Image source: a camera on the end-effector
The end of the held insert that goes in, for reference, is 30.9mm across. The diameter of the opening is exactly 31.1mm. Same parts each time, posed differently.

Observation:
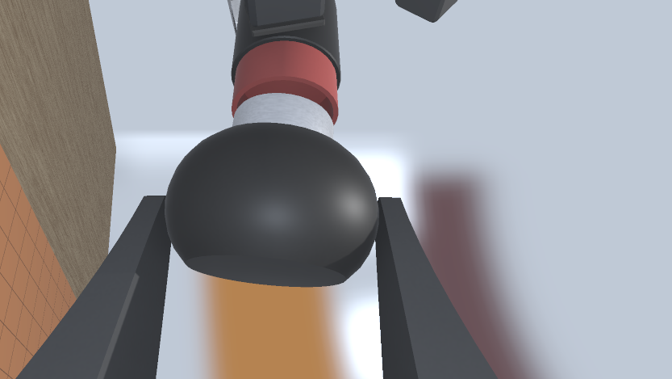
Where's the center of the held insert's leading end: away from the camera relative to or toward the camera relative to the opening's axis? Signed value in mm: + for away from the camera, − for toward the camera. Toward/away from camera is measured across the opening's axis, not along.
-2.4

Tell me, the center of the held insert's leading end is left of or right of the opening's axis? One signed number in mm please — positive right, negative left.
-0.2

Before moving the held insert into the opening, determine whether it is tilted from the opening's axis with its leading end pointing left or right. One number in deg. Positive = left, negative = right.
-4

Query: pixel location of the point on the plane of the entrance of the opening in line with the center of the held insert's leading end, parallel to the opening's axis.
(284, 109)

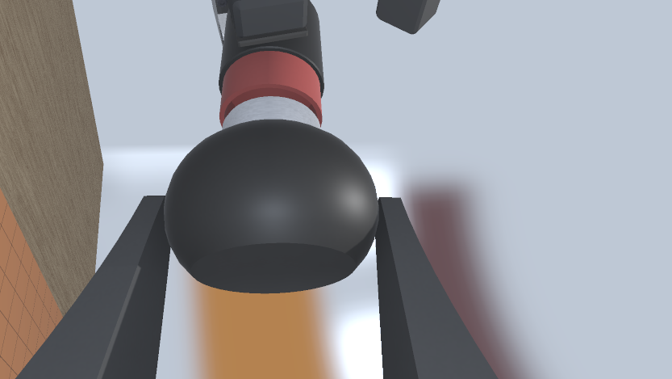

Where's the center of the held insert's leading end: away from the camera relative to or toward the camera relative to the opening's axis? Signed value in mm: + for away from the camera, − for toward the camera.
-3.9

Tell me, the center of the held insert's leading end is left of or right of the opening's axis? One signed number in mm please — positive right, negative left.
0.2

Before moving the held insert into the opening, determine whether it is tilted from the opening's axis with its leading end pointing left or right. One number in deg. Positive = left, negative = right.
2

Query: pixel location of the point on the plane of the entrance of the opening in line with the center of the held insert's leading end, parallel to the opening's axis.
(272, 113)

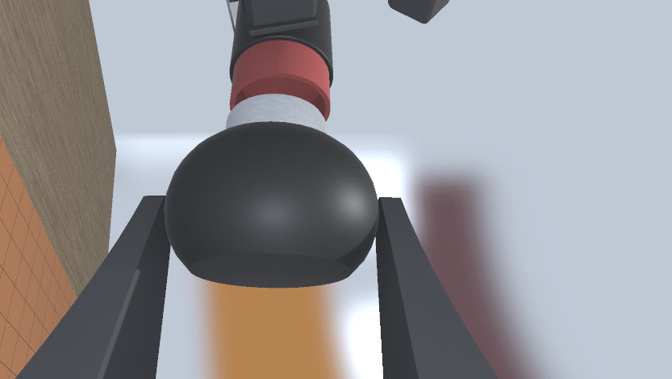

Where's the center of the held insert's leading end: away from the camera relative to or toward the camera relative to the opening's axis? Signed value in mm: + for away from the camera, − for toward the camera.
-6.2

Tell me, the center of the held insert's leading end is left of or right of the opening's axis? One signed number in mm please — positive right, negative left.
-1.0

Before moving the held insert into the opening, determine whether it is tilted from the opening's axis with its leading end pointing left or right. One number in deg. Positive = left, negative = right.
0

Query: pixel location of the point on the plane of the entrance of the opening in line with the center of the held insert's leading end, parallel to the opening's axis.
(277, 97)

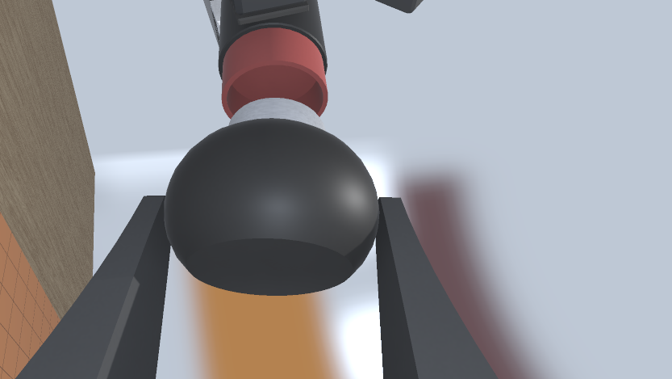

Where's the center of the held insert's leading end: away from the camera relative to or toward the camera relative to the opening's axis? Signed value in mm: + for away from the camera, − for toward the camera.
3.9

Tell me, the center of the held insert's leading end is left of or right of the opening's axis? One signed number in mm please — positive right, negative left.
0.1

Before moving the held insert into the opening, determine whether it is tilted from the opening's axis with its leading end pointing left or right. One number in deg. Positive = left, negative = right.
-5

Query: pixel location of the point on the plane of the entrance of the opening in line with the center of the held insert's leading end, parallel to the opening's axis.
(276, 110)

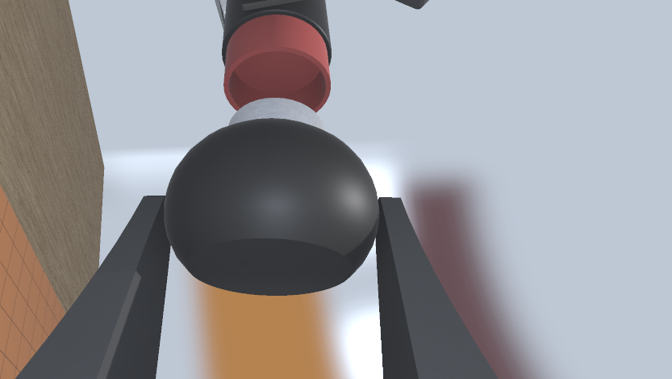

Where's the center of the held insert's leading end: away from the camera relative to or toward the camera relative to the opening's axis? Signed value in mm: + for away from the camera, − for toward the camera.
6.6

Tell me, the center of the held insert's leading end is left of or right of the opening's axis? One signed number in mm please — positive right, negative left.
-0.3

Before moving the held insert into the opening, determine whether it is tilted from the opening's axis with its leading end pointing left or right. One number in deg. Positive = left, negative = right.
-3

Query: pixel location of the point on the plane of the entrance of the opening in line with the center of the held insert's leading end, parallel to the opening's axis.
(276, 104)

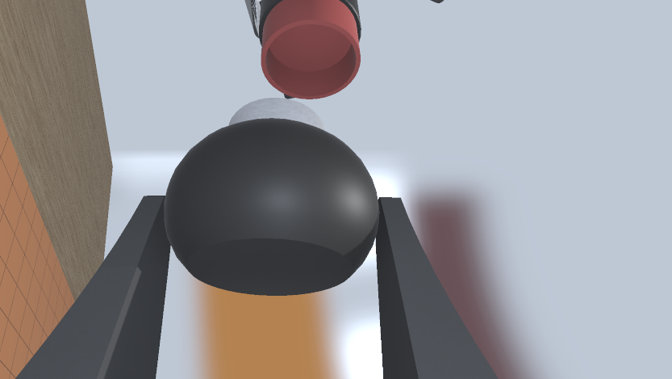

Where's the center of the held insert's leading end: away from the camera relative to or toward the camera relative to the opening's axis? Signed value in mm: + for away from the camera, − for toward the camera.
5.5

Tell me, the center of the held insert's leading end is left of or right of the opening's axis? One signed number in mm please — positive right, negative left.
-11.0

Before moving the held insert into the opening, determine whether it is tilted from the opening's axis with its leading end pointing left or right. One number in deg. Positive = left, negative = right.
0

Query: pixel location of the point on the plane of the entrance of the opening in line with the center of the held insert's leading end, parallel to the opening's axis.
(279, 75)

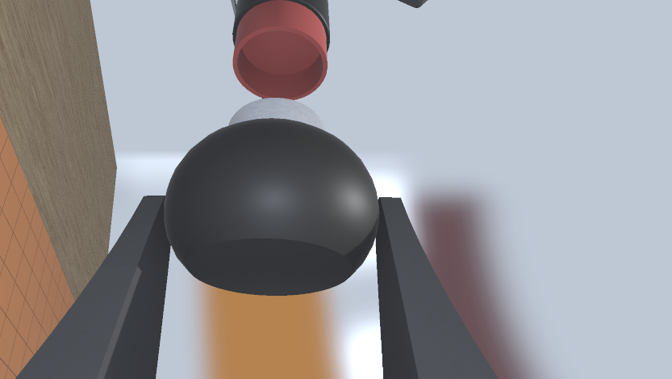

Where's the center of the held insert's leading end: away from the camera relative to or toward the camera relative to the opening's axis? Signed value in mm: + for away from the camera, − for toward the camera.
0.0

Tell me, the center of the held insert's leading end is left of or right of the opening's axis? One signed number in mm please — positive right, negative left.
0.0

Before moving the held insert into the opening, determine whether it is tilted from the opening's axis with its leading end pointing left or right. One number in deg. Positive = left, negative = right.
0

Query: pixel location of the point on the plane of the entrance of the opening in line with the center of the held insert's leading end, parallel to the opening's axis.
(280, 67)

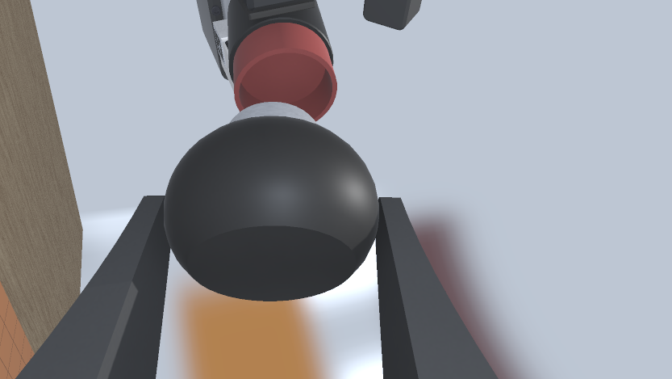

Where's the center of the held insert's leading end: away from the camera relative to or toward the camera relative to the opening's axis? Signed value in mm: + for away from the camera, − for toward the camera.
7.0

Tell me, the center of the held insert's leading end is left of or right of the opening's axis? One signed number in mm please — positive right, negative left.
-6.1

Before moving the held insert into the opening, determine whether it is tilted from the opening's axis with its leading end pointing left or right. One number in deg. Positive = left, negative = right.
-5

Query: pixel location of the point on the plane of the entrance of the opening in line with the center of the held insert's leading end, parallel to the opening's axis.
(270, 112)
